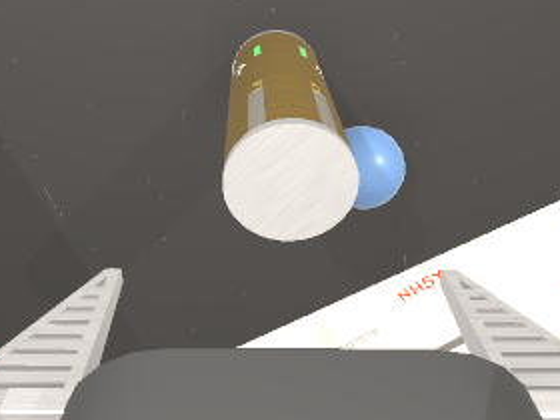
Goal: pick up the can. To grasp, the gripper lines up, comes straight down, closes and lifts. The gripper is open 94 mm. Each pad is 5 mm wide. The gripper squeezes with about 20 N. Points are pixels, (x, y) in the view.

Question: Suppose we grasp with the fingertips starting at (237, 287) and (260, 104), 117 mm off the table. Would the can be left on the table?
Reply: Yes.
